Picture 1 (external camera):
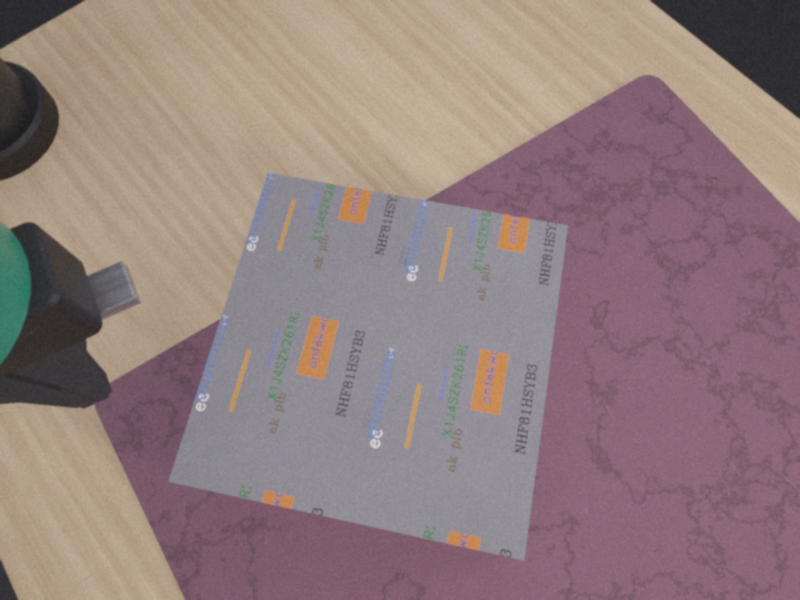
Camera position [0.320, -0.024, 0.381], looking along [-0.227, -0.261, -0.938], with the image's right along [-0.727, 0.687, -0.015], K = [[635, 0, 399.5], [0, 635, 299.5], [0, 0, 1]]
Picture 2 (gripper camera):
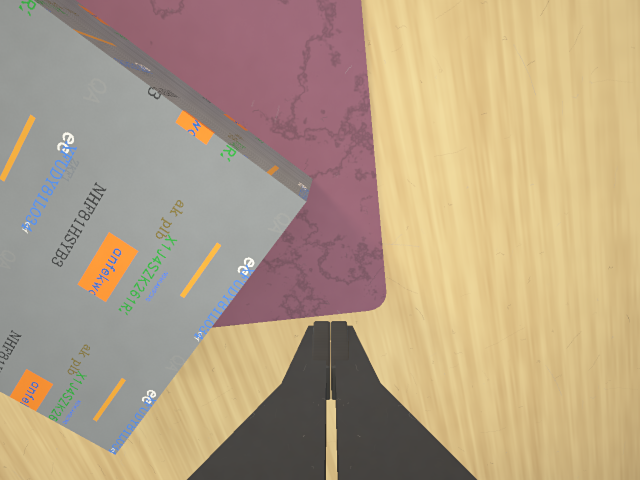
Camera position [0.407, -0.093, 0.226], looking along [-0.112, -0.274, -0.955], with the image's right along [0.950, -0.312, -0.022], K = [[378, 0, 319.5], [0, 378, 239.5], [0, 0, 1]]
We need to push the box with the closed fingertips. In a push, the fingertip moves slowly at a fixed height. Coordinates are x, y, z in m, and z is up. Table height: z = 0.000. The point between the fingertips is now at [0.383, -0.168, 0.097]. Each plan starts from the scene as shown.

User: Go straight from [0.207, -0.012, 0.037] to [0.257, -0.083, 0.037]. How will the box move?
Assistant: It slides along with almost no turn.

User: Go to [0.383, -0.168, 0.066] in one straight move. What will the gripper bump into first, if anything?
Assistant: Nothing
